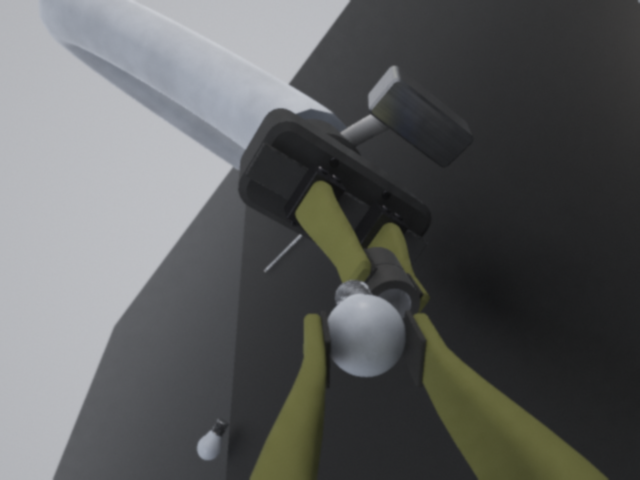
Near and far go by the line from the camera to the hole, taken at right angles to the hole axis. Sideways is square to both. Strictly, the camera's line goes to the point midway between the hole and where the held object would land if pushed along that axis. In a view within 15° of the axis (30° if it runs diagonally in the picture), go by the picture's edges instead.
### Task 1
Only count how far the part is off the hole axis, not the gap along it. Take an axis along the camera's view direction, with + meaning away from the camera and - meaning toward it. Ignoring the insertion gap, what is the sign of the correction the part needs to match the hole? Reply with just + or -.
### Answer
+

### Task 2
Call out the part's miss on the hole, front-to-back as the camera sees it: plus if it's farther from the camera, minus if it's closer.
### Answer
-11 mm

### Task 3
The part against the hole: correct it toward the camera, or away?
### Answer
away

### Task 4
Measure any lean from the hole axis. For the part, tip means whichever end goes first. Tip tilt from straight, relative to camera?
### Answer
4° away from the camera.

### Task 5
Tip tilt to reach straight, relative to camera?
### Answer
4° toward the camera.

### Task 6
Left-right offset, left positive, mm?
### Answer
11 mm
